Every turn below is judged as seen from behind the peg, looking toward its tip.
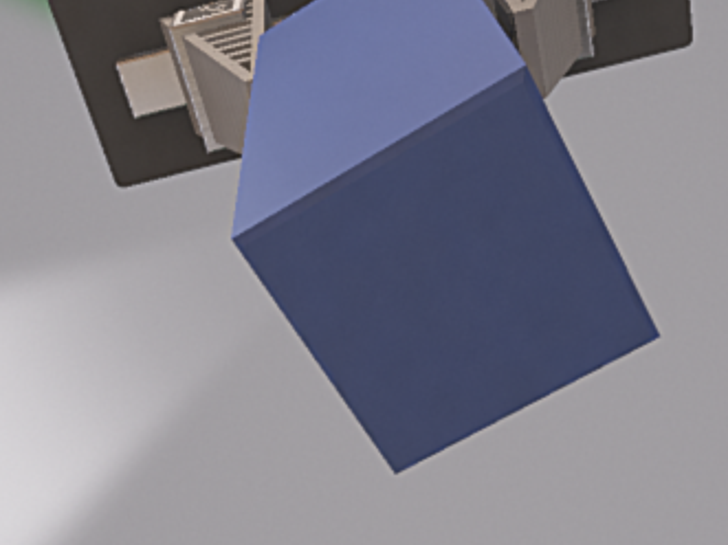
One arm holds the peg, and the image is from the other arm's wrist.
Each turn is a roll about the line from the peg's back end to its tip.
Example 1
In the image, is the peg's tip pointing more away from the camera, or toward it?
Toward

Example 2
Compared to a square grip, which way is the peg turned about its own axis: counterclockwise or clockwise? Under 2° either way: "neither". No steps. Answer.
Clockwise

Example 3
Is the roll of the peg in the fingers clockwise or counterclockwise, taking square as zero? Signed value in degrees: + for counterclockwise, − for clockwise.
-17
